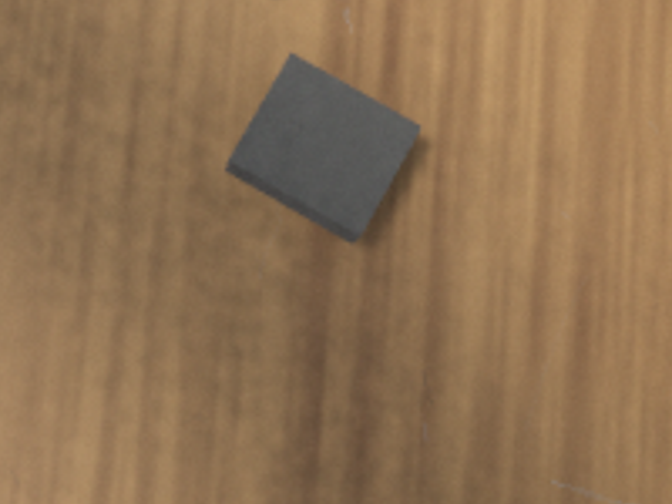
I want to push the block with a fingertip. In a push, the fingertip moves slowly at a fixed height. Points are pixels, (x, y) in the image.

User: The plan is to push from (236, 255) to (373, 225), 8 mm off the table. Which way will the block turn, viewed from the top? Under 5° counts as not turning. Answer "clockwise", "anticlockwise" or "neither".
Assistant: anticlockwise
